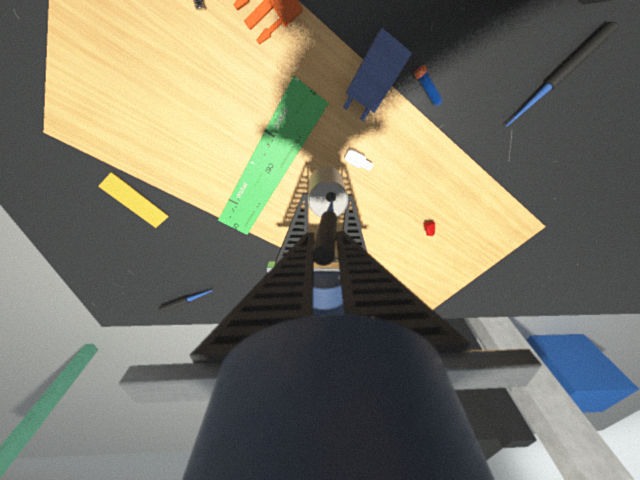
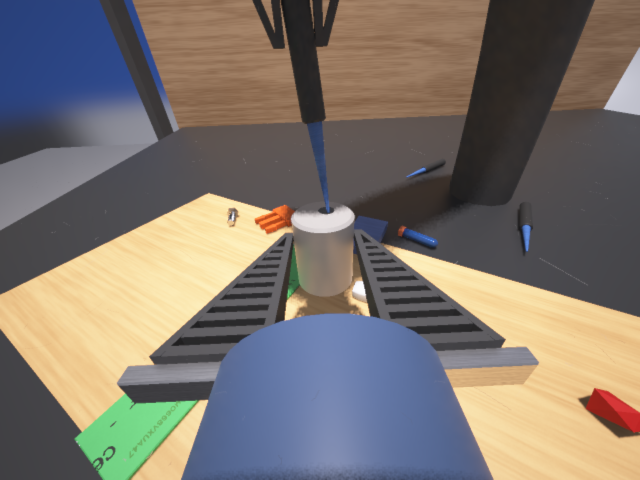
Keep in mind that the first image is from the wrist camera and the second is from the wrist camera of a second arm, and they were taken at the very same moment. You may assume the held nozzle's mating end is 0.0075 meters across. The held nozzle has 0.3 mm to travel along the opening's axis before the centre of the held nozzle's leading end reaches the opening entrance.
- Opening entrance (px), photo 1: (331, 197)
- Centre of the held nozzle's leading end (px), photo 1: (332, 200)
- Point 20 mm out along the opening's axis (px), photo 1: (332, 206)
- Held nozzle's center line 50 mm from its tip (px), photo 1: (328, 219)
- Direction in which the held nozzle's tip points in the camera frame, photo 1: [0.07, -0.42, 0.90]
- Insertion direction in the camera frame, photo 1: [-0.04, -0.53, 0.84]
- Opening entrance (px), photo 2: (326, 210)
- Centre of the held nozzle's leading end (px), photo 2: (328, 212)
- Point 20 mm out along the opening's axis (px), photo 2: (325, 176)
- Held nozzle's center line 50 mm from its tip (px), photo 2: (313, 114)
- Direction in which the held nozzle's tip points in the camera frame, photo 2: [0.15, 0.88, 0.45]
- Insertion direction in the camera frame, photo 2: [0.03, 0.83, 0.56]
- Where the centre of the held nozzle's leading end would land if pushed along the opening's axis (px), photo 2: (328, 212)
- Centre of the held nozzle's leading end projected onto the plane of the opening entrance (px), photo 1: (332, 200)
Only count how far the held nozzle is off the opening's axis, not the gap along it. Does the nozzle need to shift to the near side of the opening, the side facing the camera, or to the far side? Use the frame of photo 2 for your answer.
far
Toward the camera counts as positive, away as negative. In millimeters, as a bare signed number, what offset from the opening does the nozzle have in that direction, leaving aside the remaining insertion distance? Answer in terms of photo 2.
3
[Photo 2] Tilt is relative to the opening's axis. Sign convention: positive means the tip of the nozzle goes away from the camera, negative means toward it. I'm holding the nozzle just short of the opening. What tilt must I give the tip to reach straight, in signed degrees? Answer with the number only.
7
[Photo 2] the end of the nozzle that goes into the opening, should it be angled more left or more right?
left
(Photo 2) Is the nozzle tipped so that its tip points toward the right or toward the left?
Its tip points toward the right.
